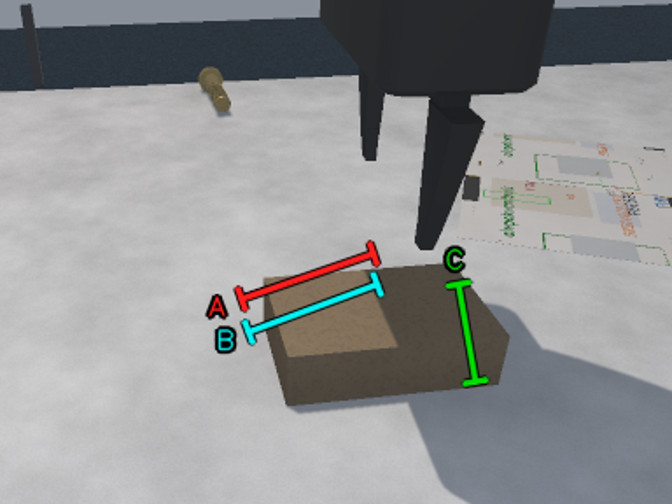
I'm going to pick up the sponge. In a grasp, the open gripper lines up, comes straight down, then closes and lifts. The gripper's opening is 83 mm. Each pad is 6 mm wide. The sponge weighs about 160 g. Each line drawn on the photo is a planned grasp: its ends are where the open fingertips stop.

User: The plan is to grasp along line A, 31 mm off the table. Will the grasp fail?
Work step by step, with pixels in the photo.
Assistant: Open fingertips: (241, 298) and (373, 253)
Way in: clear.
Between the pads: nothing. They close 3 mm short of it.
Answer: Yes.
